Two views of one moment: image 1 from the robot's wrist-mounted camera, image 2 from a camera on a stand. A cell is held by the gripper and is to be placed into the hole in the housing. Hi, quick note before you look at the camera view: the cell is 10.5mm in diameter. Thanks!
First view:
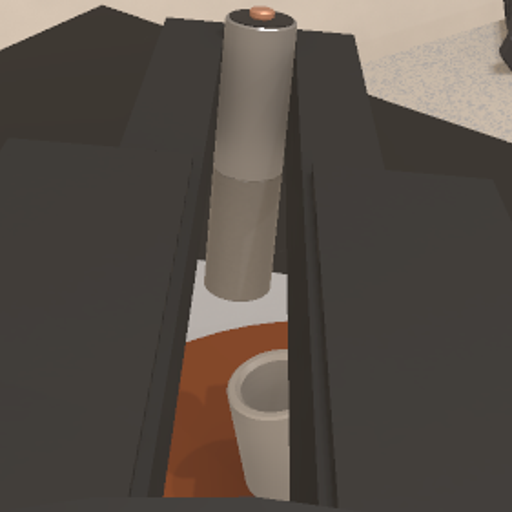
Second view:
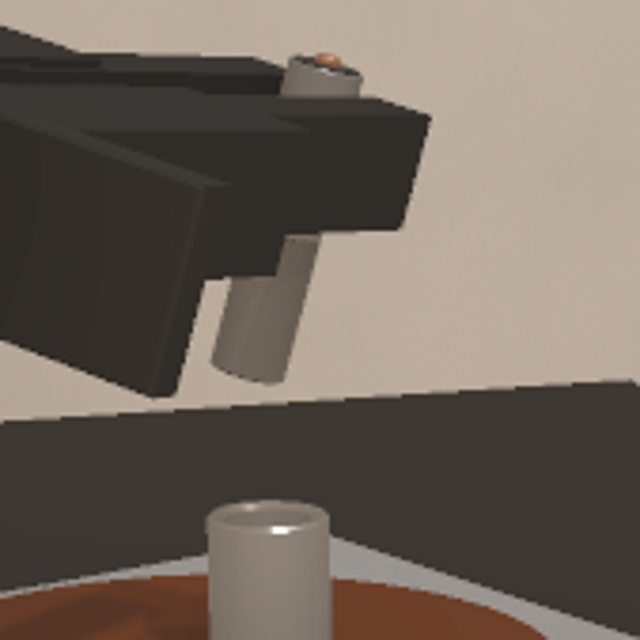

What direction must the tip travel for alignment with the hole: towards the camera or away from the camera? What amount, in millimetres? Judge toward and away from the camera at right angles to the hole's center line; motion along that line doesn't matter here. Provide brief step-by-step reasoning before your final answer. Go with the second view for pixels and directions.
The second view: tip at [246, 373], hole at [267, 514]
The first view: tip at [237, 286], hole at [276, 381]
Let g be the gap along the axis, d the offset away from the second view's camera, and s the offset to the right in the second view
s ≈ -2.5 mm
In the second view it looks 19.3 mm out along the axis: 0.97 g + 0.24 d = 19.3
In the first view it looks 15.5 mm out along the axis: 0.75 g + 0.61 d + 0.26 s = 15.5
Solving: g = 19.2 mm, d = 2.9 mm
Answer: 2.9 mm towards
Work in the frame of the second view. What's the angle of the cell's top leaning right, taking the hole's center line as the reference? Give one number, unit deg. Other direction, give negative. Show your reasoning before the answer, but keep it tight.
Tip at [246, 373]
30 mm back along its center line: [301, 163]
If it were straight, that would be at [241, 156]
The difference has a component of 59.6 px right
At about 7.35 px/mm, that's 59.6 / 7.35 = 8.1 mm
Its top leans asin(8.1 / 30) = 16° that way, so its tip points left
Answer: +16
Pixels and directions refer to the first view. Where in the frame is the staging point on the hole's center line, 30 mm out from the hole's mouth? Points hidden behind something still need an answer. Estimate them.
[248, 231]
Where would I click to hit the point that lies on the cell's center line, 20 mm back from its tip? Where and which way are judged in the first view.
[247, 169]
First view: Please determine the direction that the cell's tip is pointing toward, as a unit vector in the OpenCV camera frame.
[-0.10, 0.94, 0.33]
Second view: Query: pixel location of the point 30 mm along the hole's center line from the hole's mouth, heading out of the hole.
[262, 298]
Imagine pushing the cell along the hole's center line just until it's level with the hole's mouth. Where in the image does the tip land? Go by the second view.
[249, 509]
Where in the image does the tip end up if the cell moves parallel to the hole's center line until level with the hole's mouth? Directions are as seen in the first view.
[255, 378]
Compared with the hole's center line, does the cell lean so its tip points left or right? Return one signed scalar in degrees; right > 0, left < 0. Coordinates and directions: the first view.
-14
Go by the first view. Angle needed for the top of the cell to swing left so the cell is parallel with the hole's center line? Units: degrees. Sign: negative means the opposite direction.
+14
